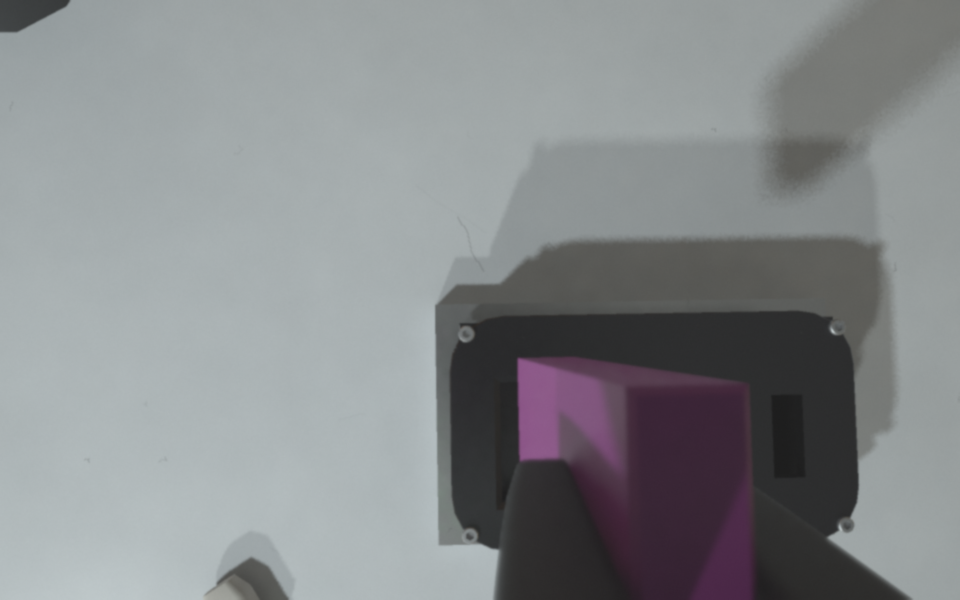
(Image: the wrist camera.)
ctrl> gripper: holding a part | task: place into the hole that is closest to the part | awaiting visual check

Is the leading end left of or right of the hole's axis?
left
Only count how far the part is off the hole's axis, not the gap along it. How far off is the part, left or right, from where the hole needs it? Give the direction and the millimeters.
2 mm left
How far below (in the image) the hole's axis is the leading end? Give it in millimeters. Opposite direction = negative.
-11
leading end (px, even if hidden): (547, 441)
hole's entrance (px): (524, 442)
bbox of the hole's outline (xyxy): [500, 381, 548, 503]
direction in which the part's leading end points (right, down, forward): [-0.07, 0.05, 1.00]
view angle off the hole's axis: 10 degrees
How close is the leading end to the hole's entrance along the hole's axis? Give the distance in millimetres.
Can't tell exactly from nearly end-on: probably 65 to 88 mm. A side view would help.
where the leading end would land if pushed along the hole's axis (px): (517, 406)
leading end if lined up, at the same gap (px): (557, 494)
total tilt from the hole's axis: 2 degrees
